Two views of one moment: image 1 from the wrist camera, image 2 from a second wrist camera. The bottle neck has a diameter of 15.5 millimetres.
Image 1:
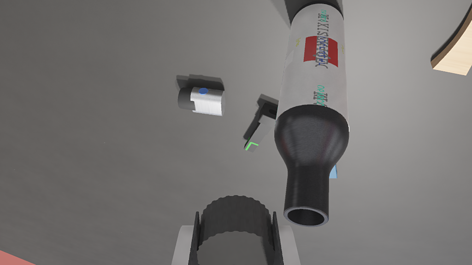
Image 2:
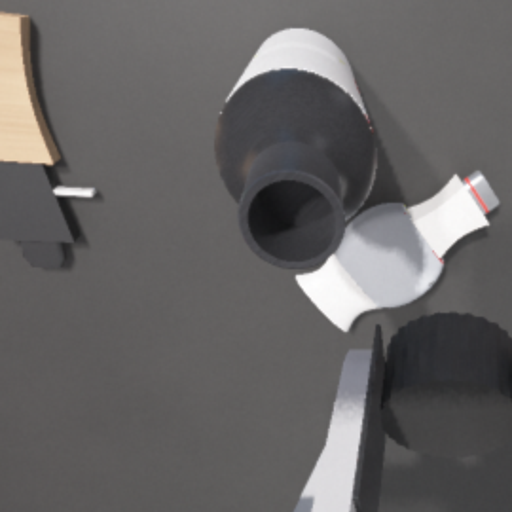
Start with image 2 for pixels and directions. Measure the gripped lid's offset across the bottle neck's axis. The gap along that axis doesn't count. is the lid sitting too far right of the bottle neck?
yes
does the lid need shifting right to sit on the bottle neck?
no
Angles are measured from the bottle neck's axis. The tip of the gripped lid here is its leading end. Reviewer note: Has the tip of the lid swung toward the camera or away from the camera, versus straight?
The tip has swung 17° toward the camera.
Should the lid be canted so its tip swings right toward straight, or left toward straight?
Left
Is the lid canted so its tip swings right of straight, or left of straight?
Right
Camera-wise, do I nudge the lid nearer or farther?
nearer
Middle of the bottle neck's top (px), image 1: (305,217)
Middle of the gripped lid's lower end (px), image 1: (236,220)
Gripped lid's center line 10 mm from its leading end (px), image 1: (236,250)
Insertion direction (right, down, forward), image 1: [0.20, -0.75, 0.63]
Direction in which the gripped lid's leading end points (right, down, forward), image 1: [0.00, -0.53, 0.85]
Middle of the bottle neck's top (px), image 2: (292,222)
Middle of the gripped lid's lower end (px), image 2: (452,356)
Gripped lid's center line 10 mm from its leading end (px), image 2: (450,410)
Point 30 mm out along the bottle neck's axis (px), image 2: (284,319)
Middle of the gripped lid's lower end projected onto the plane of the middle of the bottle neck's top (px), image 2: (437,315)
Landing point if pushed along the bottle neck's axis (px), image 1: (244,181)
